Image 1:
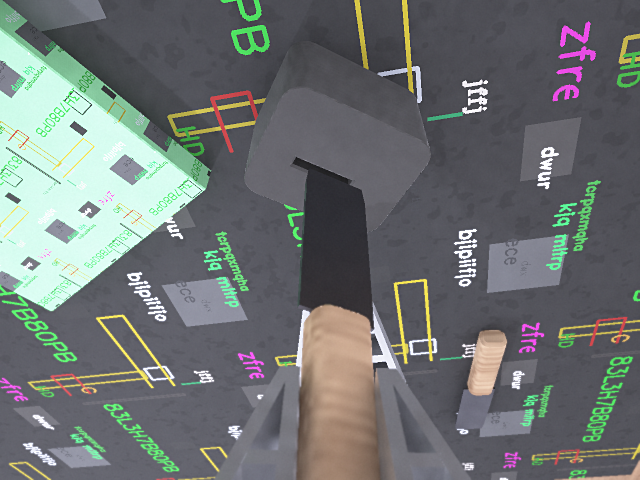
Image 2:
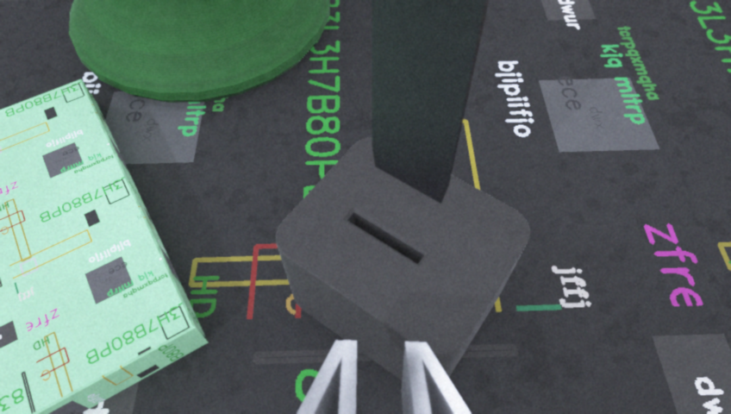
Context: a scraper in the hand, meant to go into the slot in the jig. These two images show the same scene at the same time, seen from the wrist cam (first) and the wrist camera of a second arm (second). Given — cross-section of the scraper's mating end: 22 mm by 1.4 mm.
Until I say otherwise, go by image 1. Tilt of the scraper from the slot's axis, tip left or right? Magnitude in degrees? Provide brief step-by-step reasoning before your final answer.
Tip at (335, 179)
50 mm back along its center line: (336, 288)
If it were straight, that would be at (337, 288)
The difference has a component of 0.7 px left
At about 3.62 px/mm, that's 0.7 / 3.62 = 0.2 mm
Its tail end leans asin(0.2 / 50) = 0° that way
So: 0°
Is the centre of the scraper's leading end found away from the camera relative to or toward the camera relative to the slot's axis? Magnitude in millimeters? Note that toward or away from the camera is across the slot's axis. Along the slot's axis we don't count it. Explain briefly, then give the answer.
Image 1: tip at (335, 179), slot at (322, 173)
Image 2: tip at (407, 183), slot at (385, 235)
Let g be the gap along the axis, d the offset away from image 1's camera, and s the offset to the right in image 1
s ≈ 4.6 mm
In image 1 it looks 2.1 mm out along the axis: 0.58 g + 0.81 d - 0.02 s = 2.1
In image 2 it looks 13.9 mm out along the axis: 0.49 g - 0.87 d - 0.08 s = 13.9
Solving: g = 14.9 mm, d = -8.0 mm
So: 8.0 mm toward
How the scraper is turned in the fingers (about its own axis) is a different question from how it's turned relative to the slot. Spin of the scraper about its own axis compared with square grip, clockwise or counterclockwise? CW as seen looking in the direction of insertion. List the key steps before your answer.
Across its tip, its midline runs from (309, 169) to (360, 190)
Square in the fingers, that would run from (306, 178) to (364, 180)
So it's rolled about 25° clockwise
So: clockwise
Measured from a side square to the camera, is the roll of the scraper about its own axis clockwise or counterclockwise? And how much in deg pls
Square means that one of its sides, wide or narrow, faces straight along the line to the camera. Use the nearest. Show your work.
Across its tip, its midline runs from (309, 169) to (360, 190)
Square to the camera, that would run from (306, 180) to (364, 179)
So it's rolled about 28° clockwise
So: 28° clockwise
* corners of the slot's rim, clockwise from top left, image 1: (295, 158), (352, 181), (348, 188), (292, 165)
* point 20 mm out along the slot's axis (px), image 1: (322, 206)
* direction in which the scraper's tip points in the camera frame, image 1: [0.01, -0.68, 0.73]
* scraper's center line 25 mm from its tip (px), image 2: (414, 119)
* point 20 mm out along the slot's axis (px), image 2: (386, 196)
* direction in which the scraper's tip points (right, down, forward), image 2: [0.01, 0.53, 0.85]
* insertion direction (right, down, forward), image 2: [0.01, 0.54, 0.84]
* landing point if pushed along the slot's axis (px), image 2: (404, 213)
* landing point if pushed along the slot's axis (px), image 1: (335, 155)
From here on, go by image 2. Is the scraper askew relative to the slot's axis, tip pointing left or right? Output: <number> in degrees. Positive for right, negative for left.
0
